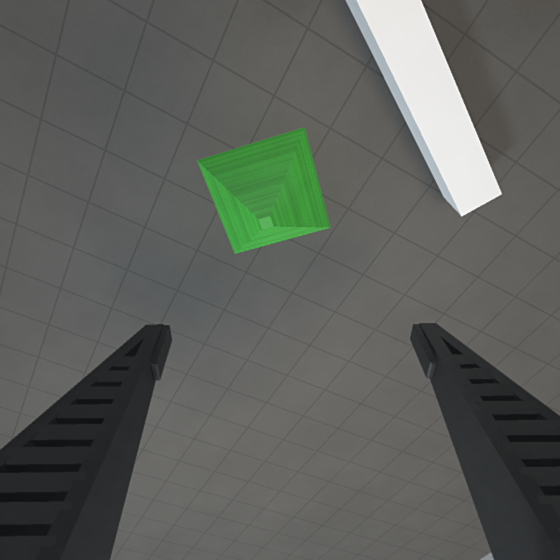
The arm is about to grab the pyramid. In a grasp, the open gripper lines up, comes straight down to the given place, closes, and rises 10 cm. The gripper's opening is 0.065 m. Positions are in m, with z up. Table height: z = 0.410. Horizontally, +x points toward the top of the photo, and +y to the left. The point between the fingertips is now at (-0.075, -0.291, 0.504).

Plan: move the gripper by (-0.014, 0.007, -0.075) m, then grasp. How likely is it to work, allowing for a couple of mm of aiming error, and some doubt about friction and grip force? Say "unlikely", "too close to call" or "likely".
unlikely

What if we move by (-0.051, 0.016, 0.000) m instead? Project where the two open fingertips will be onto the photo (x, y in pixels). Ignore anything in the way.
(144, 451) and (339, 449)

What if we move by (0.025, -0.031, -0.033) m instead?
(283, 197) and (494, 197)

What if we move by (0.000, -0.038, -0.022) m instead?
(306, 286) and (511, 286)

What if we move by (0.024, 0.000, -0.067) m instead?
(198, 167) and (371, 167)
